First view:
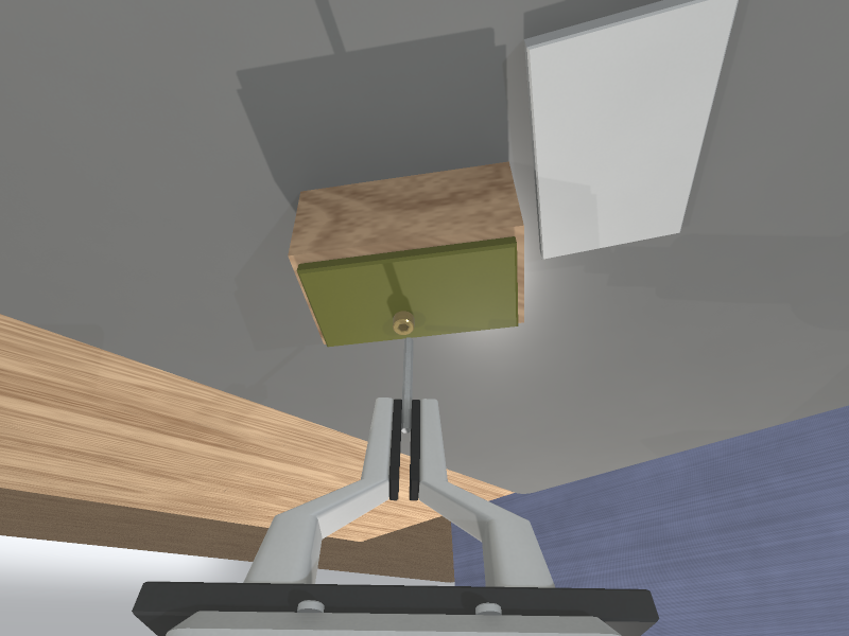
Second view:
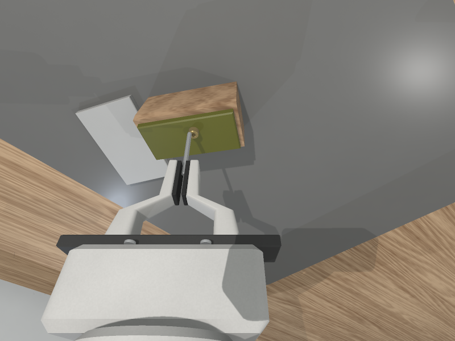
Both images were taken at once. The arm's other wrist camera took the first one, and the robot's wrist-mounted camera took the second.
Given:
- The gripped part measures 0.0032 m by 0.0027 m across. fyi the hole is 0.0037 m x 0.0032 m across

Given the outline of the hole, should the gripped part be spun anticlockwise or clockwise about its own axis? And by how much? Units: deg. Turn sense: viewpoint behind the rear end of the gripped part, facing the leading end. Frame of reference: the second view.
Unclear from this view: probably between 2° clockwise and 35° anticlockwise. A closer look or another angle would help.

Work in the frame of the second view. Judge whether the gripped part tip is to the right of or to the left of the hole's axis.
left

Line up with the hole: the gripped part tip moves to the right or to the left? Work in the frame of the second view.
right

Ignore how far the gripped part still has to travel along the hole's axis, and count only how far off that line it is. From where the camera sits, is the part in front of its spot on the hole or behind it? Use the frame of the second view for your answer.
in front

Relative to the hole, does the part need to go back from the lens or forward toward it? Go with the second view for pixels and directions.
Back from the lens, 3 mm.

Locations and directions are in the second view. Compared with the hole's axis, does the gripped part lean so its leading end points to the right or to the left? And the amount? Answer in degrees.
0°
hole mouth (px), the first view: [403, 328]
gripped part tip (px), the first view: [408, 340]
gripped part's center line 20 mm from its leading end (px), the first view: [407, 383]
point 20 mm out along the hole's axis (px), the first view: [401, 370]
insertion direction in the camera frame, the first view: [0.00, -0.67, 0.74]
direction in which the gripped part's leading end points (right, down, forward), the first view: [0.00, -0.67, 0.74]
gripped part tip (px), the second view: [189, 133]
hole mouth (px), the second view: [193, 135]
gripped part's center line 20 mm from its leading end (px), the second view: [186, 153]
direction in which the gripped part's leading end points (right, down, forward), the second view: [0.00, -0.77, 0.64]
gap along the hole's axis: 2 mm
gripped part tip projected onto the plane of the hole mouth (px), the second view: [189, 131]
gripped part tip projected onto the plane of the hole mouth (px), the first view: [409, 335]

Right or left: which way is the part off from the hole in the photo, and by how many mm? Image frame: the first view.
Right, 2 mm

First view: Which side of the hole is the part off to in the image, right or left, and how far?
Right, 2 mm
